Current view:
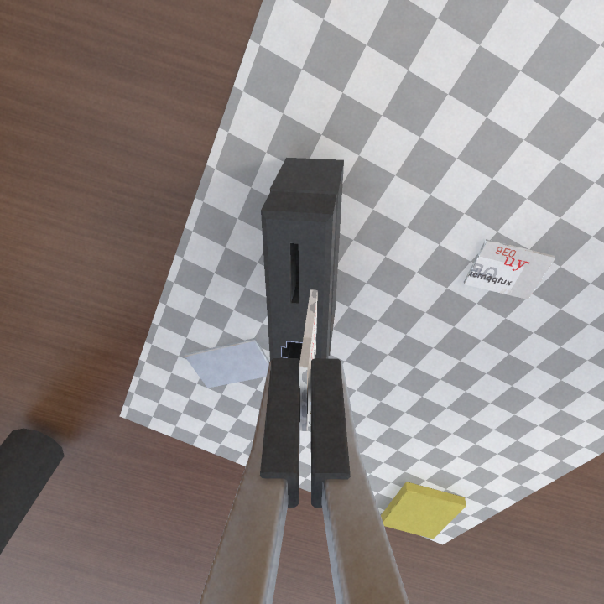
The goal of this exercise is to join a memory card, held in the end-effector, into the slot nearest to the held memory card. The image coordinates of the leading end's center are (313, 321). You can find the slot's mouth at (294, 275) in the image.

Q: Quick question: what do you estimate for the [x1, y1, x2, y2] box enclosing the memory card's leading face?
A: [309, 289, 317, 350]
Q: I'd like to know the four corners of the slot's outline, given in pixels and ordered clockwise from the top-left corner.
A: (290, 243), (298, 244), (298, 303), (291, 303)
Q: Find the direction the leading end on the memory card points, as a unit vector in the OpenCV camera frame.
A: [0.10, -0.59, 0.80]
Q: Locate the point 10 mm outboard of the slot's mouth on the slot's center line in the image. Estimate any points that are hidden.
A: (290, 291)
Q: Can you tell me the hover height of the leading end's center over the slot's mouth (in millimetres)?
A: 22
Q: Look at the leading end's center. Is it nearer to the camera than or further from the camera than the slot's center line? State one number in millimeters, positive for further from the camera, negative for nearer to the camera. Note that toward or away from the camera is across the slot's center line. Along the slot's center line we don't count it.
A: +1
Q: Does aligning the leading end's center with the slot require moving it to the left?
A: yes
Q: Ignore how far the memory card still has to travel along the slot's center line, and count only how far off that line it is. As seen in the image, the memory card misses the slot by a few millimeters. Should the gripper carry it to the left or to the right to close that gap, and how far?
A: To the left, 9 mm
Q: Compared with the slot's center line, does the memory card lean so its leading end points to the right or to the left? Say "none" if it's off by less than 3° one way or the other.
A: none
